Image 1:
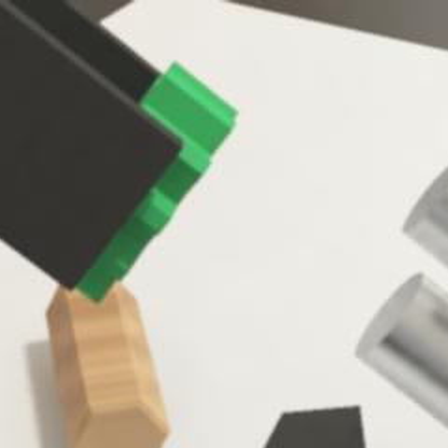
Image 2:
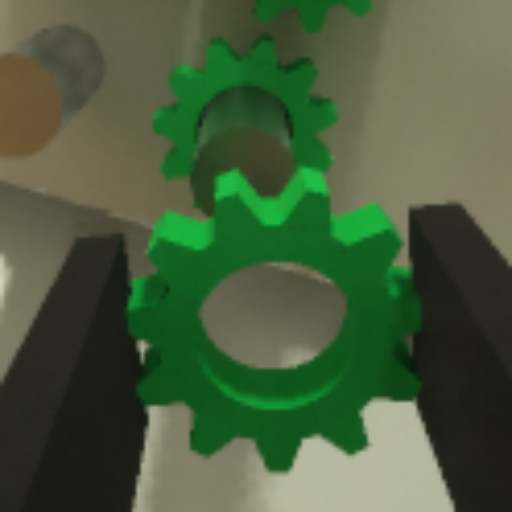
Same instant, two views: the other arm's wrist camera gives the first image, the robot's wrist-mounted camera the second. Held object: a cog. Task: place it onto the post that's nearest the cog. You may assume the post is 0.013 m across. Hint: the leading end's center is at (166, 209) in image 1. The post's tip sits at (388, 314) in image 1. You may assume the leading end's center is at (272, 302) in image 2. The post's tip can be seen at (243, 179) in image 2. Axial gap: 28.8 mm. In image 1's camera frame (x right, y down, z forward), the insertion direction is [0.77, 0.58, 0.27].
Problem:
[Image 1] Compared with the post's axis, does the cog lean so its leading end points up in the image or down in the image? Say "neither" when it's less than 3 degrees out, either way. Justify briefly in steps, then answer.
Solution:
Leading end at (166, 209)
10 mm back along its center line: (96, 154)
If it were straight, that would be at (96, 154)
The difference has a component of 0.2 px down in the image
At about 8.74 px/mm, that's 0.2 / 8.74 = 0.0 mm
Its tail end leans asin(0.0 / 10) = 0° that way
Final answer: neither
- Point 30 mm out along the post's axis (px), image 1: (191, 158)
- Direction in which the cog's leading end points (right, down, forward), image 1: [0.77, 0.58, 0.28]
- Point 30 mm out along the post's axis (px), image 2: (241, 250)
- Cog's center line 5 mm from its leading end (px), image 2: (273, 320)
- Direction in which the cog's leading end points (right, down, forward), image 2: [0.10, -0.33, 0.94]
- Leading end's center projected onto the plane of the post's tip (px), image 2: (267, 224)
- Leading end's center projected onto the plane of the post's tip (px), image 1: (357, 358)
